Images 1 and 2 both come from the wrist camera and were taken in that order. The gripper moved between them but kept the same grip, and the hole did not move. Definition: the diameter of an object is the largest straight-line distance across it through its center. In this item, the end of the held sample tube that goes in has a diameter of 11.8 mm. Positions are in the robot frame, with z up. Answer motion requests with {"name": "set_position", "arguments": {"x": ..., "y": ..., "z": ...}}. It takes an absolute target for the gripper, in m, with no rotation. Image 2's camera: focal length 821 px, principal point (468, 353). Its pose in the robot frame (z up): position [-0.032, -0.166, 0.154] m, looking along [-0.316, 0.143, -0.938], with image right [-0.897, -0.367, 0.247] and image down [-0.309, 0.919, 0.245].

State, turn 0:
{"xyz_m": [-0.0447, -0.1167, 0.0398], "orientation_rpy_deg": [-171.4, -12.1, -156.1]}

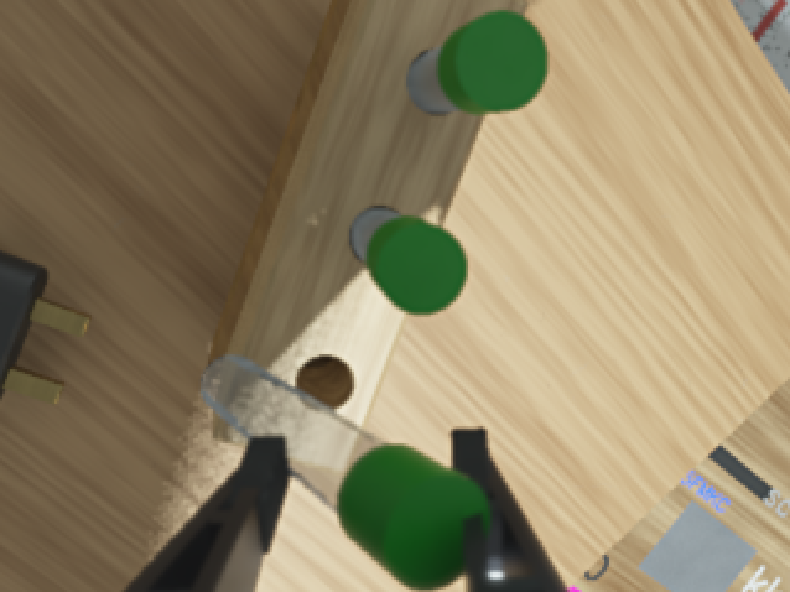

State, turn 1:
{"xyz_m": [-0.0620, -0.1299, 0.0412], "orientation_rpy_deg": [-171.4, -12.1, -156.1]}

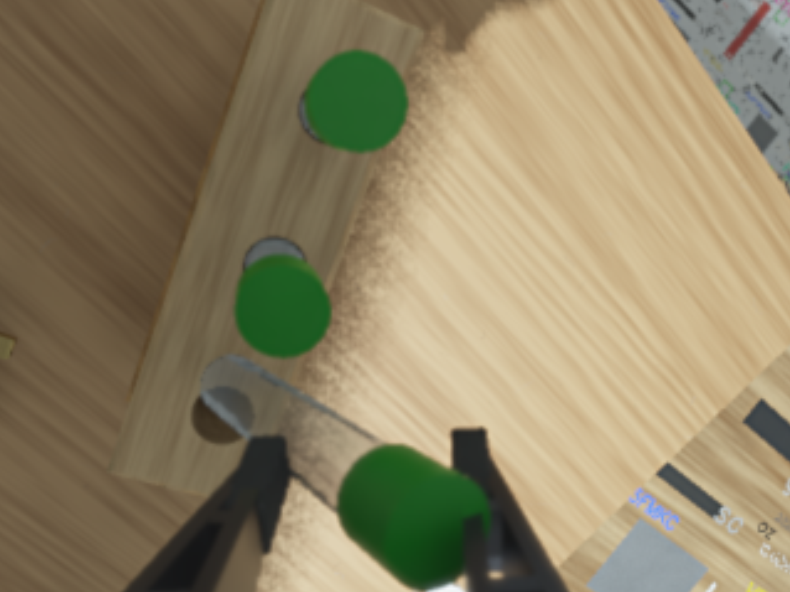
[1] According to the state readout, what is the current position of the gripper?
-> [-0.0620, -0.1299, 0.0412]
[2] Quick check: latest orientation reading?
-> [-171.4, -12.1, -156.1]
